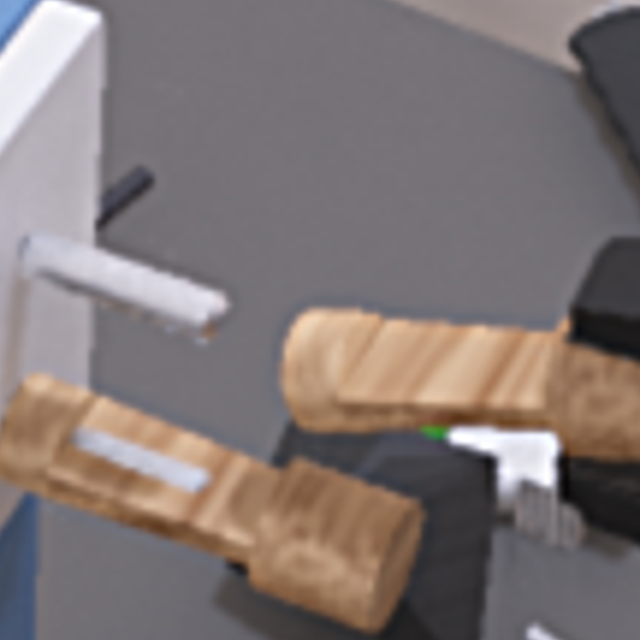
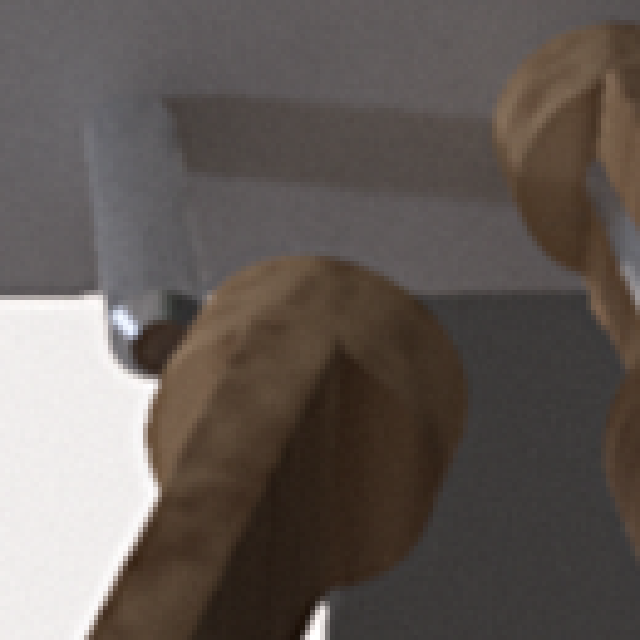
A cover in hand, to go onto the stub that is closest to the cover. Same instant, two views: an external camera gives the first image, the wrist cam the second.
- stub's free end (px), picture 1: [222, 321]
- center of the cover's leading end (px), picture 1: [311, 370]
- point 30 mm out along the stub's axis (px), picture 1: [421, 393]
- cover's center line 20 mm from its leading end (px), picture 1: [437, 376]
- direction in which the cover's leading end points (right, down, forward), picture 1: [-0.79, 0.00, 0.61]
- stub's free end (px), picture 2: [161, 347]
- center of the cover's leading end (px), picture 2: [328, 378]
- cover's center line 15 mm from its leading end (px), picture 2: [256, 522]
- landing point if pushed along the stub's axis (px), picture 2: [302, 275]
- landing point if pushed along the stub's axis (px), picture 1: [234, 342]

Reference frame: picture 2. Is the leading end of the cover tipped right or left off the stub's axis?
right

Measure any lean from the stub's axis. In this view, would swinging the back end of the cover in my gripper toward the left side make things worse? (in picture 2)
Yes

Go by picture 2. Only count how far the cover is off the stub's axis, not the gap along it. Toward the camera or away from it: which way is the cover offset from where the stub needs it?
Toward

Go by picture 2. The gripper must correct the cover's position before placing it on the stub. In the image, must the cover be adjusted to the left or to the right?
To the left

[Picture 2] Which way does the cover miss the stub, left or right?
right
